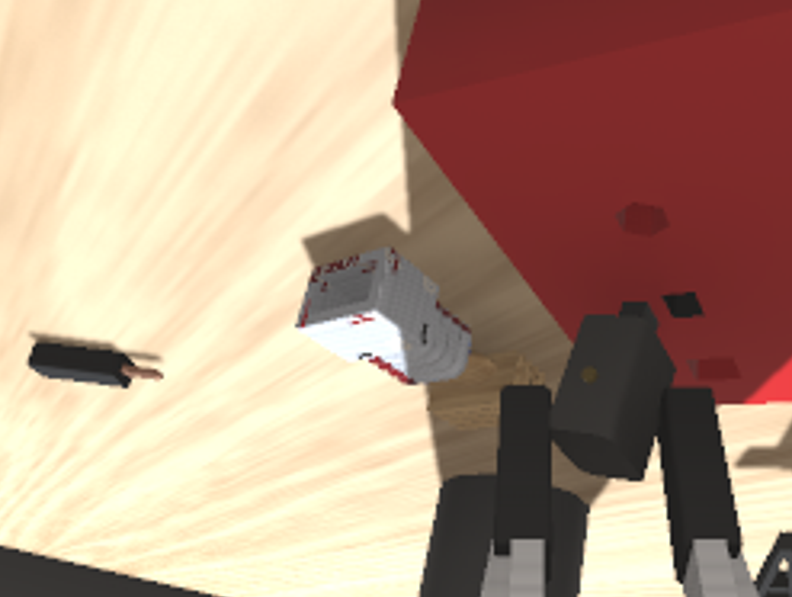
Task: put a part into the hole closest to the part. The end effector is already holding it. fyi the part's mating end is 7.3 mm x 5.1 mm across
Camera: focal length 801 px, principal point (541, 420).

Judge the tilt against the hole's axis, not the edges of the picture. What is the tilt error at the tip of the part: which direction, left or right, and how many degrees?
Right, 10°
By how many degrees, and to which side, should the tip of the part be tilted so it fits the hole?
10° to the left
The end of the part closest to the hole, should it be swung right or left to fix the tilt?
It should be swung left.
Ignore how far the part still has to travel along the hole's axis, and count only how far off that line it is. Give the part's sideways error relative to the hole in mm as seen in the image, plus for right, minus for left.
-8 mm
